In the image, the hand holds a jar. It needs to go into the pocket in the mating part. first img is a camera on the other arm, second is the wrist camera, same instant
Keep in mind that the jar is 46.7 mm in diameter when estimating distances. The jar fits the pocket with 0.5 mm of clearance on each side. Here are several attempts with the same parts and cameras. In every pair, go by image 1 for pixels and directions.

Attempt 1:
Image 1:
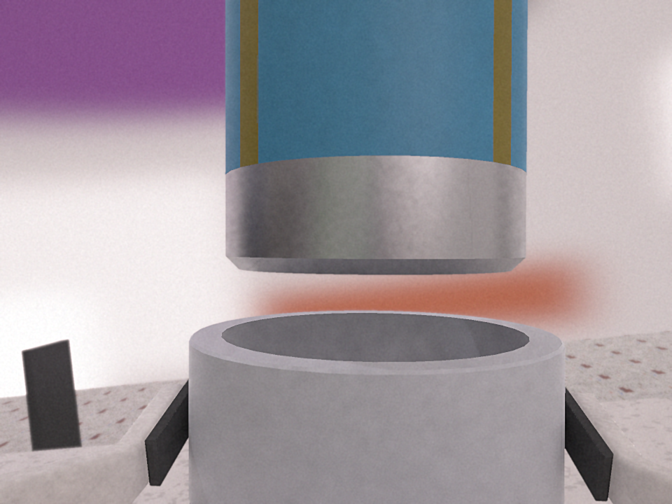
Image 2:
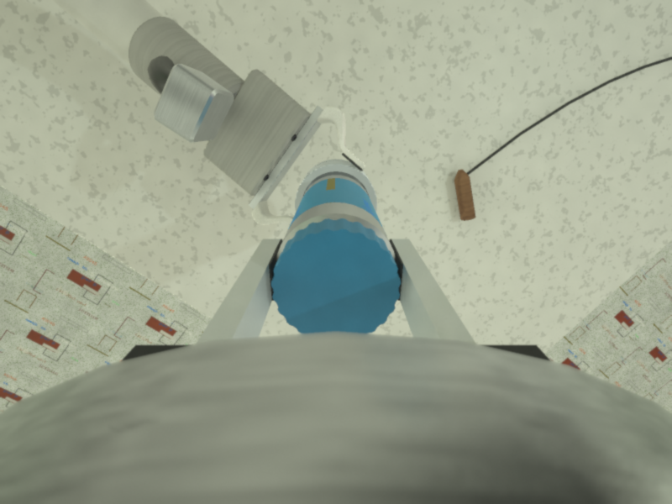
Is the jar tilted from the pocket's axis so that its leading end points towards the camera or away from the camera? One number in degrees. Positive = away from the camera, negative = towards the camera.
0
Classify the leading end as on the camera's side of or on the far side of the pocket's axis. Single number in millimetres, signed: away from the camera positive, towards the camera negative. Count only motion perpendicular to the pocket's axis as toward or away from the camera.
0.0
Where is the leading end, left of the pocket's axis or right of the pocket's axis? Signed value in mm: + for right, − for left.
0.0
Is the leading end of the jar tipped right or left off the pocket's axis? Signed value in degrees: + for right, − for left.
0
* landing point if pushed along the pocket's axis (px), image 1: (372, 330)
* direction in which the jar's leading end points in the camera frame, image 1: [0.00, 1.00, 0.01]

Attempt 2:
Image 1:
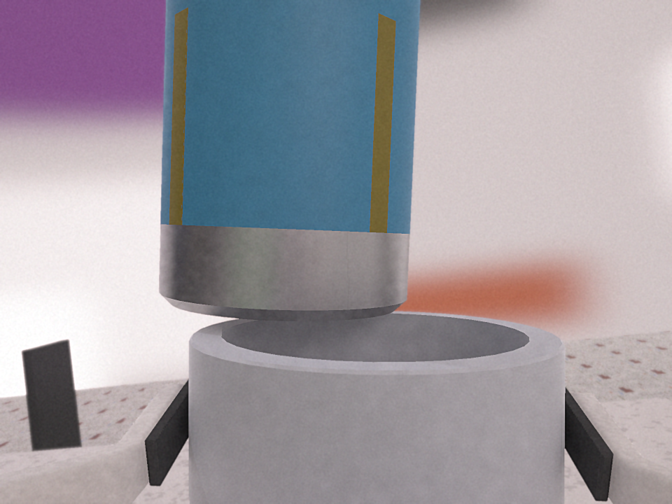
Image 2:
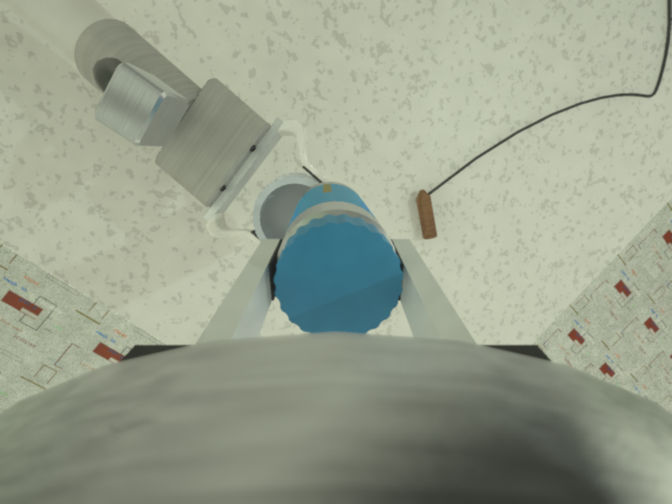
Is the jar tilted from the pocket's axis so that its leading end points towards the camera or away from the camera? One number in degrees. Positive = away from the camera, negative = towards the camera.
2
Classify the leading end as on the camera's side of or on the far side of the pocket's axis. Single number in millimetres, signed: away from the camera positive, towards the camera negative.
17.7
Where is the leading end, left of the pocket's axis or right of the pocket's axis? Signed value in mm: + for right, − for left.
-15.4
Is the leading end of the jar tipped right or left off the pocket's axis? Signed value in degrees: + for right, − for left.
-2
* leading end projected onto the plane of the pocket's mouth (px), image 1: (285, 316)
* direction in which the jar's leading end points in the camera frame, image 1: [-0.04, 1.00, 0.04]
